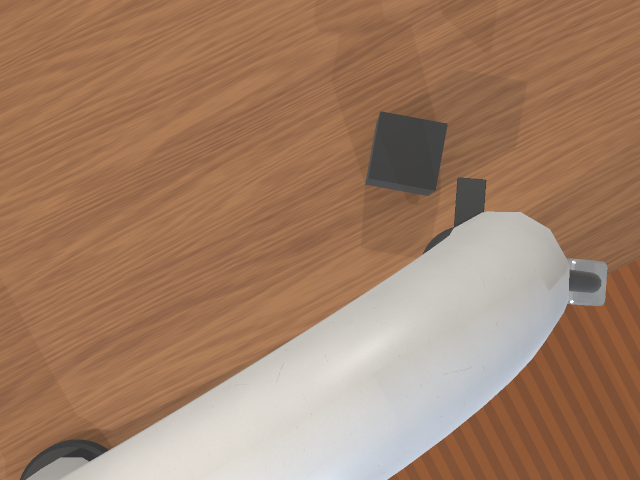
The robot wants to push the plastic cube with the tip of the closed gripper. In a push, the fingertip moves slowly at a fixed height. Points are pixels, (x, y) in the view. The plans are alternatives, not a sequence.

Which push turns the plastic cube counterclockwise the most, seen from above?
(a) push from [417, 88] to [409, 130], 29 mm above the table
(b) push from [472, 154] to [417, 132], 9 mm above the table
(b)

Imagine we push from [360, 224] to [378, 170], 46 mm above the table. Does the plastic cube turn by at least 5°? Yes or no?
Yes

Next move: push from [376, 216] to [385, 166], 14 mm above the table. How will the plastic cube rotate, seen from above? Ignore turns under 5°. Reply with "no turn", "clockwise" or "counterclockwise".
clockwise

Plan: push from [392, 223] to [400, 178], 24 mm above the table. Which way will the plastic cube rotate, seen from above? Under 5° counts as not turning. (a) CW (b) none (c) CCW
b
